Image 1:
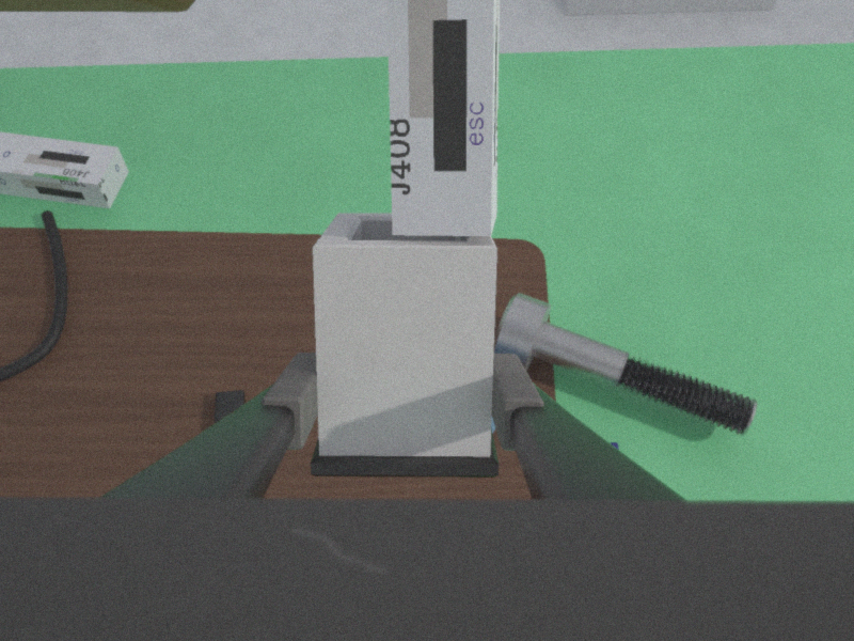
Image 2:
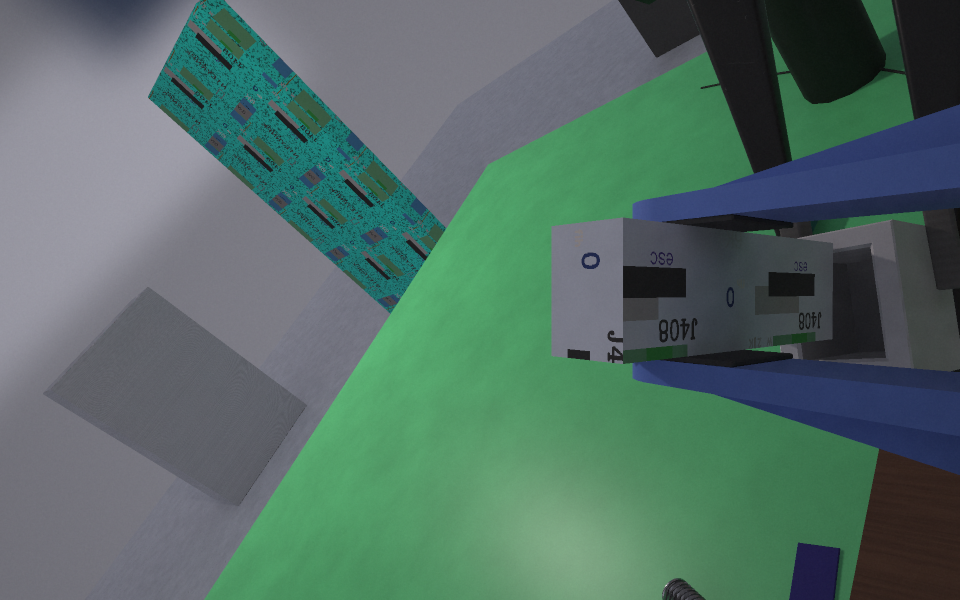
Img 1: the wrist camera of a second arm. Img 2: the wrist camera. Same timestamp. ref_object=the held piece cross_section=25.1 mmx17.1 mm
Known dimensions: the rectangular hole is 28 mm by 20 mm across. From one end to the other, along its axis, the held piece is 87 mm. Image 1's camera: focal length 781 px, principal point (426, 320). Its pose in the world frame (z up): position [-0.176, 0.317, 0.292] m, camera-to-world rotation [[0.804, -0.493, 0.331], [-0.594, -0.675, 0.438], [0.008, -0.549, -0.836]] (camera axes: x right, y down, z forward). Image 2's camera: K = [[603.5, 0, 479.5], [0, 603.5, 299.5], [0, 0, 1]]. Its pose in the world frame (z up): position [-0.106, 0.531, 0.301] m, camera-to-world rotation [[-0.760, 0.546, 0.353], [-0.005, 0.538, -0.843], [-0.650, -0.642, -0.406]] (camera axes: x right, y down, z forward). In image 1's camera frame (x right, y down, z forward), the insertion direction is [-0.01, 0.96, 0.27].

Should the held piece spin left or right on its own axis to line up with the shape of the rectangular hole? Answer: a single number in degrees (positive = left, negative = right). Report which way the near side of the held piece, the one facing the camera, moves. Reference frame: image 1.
-7

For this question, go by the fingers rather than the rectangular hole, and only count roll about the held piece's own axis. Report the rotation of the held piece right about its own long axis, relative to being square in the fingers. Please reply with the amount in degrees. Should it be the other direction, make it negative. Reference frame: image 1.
0

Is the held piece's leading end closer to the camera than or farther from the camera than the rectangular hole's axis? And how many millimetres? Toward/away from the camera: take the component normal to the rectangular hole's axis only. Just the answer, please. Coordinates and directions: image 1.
5.0 mm closer

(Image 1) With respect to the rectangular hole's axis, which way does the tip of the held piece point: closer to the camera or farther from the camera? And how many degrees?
0 deg

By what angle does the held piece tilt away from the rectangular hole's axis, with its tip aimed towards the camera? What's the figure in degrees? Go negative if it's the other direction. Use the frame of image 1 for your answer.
0
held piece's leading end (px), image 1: (448, 224)
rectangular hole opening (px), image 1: (407, 227)
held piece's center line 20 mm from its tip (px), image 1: (448, 114)
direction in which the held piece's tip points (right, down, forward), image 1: [0.01, 0.96, 0.27]
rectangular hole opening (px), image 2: (834, 306)
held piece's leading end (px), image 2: (798, 291)
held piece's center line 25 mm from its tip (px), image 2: (753, 291)
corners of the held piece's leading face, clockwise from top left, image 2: (767, 246), (833, 242), (832, 339), (767, 335)
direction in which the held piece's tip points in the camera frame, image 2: [0.78, -0.01, 0.63]
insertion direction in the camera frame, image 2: [0.79, -0.01, 0.61]
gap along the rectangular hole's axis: 1.4 mm
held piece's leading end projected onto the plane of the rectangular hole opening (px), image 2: (801, 291)
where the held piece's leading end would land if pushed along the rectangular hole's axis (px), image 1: (448, 231)
